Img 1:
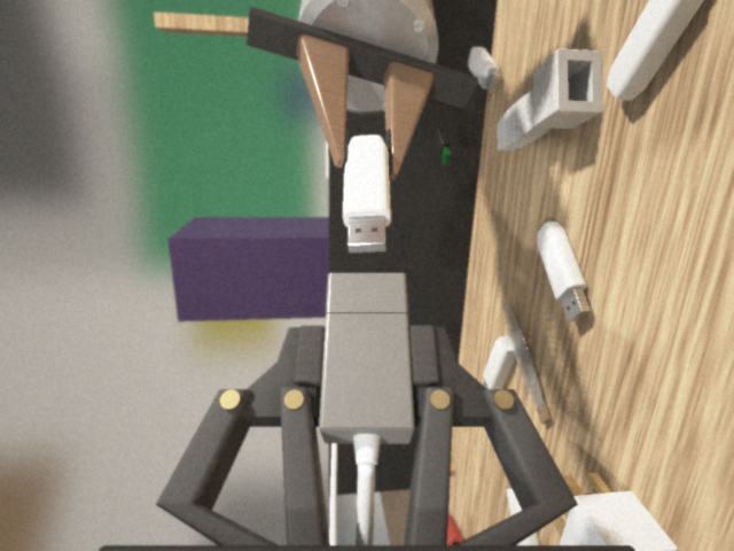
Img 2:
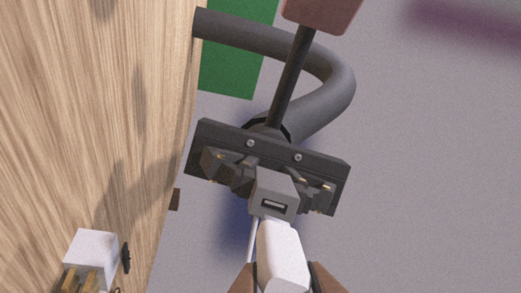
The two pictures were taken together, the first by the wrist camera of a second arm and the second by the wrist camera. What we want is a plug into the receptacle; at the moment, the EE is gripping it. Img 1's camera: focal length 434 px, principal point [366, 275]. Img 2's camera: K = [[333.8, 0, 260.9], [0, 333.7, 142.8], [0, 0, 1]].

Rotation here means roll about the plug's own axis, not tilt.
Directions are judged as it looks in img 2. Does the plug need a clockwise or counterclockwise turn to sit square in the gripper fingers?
Counterclockwise
